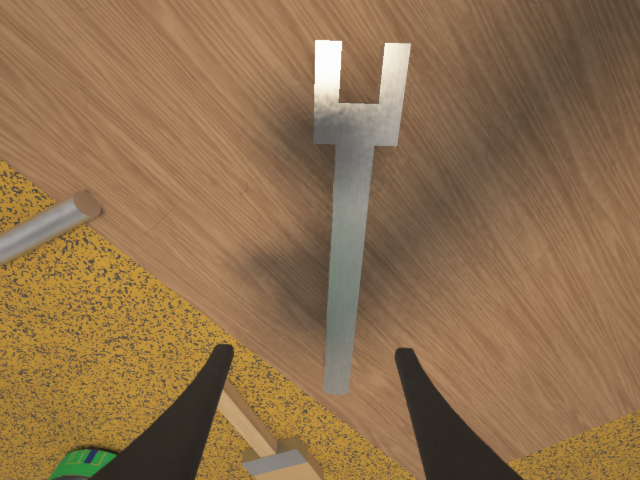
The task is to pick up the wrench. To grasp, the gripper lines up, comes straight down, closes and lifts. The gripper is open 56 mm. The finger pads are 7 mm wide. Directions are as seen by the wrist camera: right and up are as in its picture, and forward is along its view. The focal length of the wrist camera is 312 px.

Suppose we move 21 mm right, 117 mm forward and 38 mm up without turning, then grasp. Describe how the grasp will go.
It's held firmly, and lifts cleanly.

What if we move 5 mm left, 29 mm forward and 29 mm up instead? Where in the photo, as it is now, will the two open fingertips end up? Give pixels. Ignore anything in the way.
[240, 260] and [367, 262]

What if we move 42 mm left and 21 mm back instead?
[64, 376] and [264, 380]

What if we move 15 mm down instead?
[233, 394] and [394, 397]

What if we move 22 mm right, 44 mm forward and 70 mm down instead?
[304, 462] and [419, 464]

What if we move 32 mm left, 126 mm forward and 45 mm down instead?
[237, 350] and [312, 352]

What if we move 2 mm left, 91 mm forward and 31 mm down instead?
[270, 348] and [357, 350]

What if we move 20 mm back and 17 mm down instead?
[213, 436] and [412, 440]
